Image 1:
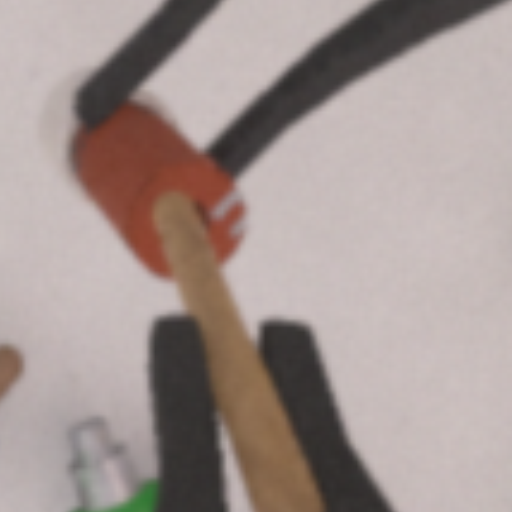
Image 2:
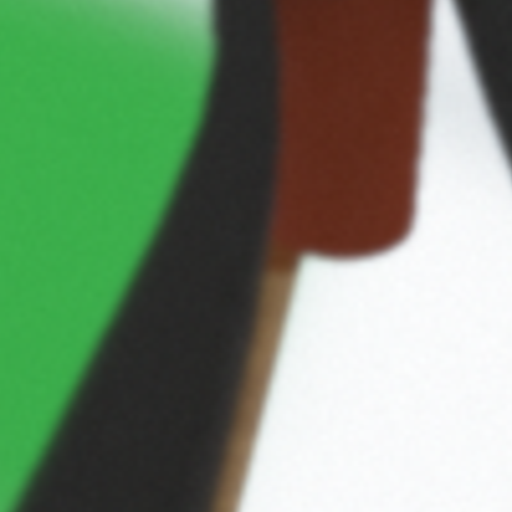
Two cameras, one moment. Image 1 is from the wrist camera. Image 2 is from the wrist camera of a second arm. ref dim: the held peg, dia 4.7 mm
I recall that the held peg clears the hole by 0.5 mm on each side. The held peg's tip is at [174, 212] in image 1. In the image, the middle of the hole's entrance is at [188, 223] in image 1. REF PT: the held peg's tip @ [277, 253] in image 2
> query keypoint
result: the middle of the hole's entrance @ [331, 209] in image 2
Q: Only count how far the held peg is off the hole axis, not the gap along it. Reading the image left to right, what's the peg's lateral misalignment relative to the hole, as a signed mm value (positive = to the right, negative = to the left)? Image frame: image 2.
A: -4.3 mm

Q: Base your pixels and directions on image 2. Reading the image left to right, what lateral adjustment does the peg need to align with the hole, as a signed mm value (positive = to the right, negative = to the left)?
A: +4.3 mm

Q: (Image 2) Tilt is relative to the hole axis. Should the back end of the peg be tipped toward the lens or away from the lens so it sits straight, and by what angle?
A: Toward the lens, 6°
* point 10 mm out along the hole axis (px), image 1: [216, 254]
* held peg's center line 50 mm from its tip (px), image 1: [255, 424]
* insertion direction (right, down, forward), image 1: [-0.18, -0.17, 0.97]
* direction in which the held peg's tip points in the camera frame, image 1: [-0.01, -0.17, 0.99]
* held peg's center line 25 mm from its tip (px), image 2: [225, 467]
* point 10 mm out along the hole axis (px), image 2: [324, 311]
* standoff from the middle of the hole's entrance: 4.4 mm
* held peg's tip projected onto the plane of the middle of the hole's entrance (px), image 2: [280, 207]
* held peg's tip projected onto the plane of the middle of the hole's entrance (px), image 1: [162, 199]

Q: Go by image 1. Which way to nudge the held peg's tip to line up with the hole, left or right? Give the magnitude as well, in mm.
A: right, 3.1 mm

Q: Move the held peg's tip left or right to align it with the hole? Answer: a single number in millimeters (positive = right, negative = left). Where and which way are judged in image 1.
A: 3.1

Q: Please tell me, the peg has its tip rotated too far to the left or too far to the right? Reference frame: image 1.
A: Too far to the right.

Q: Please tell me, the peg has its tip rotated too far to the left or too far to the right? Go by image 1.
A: Too far to the right.
